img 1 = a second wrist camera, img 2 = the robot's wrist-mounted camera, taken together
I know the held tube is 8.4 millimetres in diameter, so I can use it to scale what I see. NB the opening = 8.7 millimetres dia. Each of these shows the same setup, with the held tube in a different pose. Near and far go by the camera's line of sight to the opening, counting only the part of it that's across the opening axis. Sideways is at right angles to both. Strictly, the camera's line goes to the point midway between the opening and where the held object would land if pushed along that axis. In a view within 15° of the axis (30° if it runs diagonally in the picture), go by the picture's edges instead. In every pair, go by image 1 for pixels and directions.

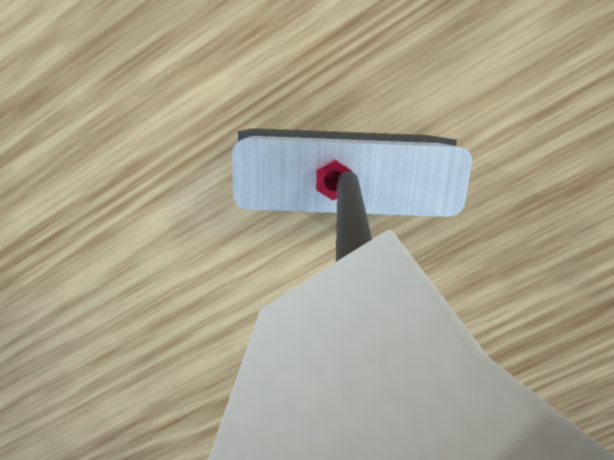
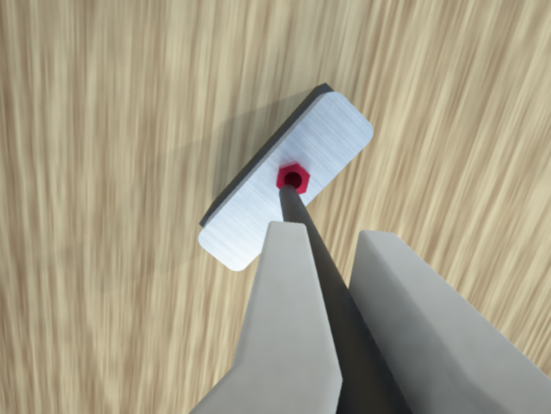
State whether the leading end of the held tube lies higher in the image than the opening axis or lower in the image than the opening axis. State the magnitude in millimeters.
0.8 mm higher

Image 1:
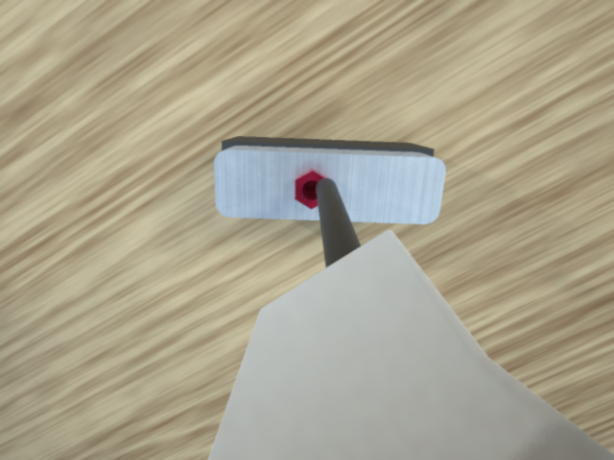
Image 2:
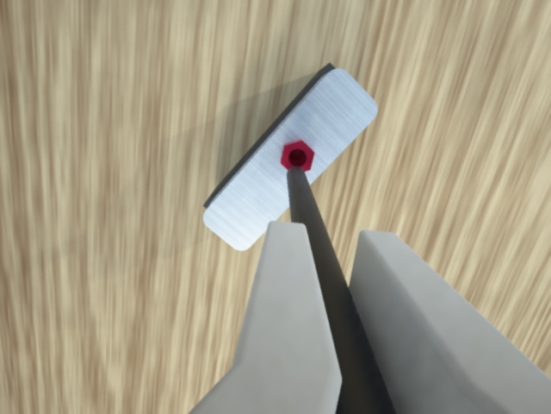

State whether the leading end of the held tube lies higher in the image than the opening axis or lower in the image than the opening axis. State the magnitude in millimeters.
2.9 mm higher

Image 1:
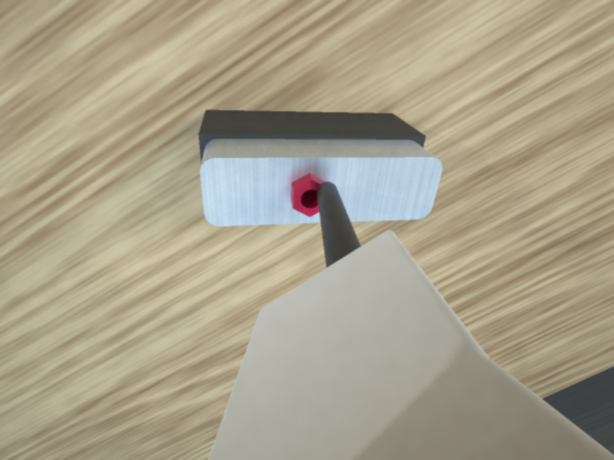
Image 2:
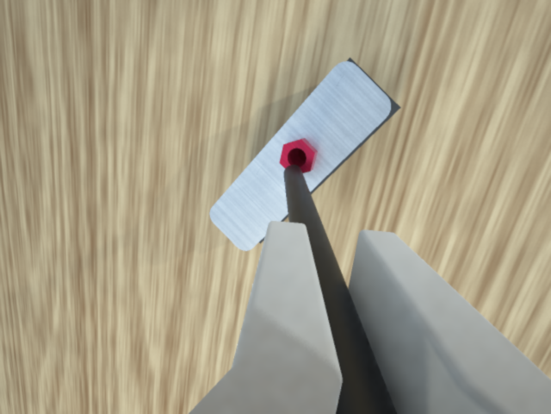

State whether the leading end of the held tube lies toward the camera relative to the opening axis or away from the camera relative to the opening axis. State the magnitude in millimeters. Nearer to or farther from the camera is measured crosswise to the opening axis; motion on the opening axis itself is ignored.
0.8 mm toward

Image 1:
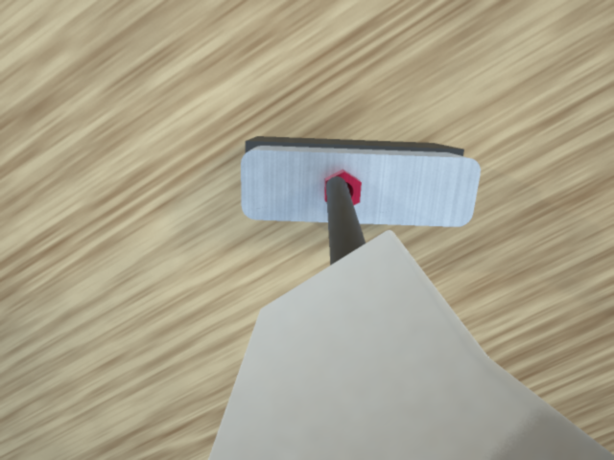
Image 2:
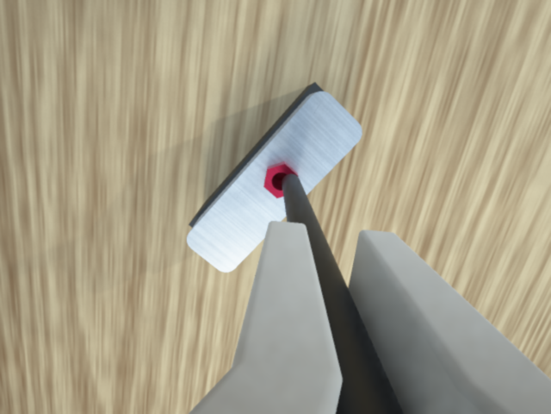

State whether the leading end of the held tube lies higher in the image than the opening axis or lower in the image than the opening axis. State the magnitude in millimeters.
3.1 mm higher

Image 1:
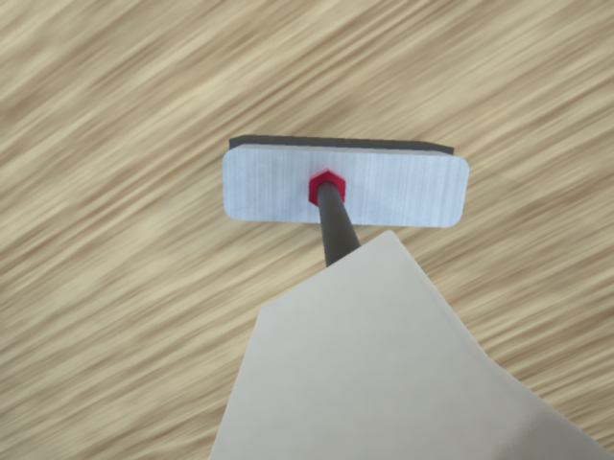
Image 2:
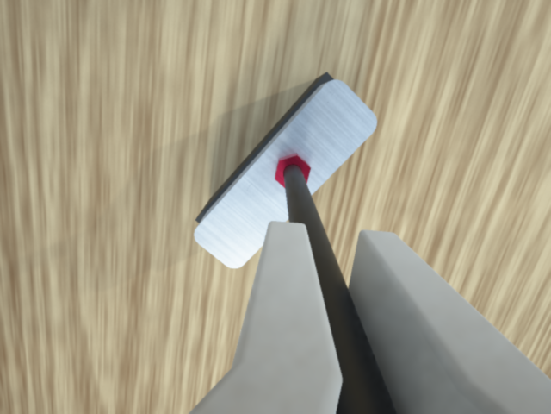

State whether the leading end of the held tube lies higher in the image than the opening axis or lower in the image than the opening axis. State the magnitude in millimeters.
0.0 mm
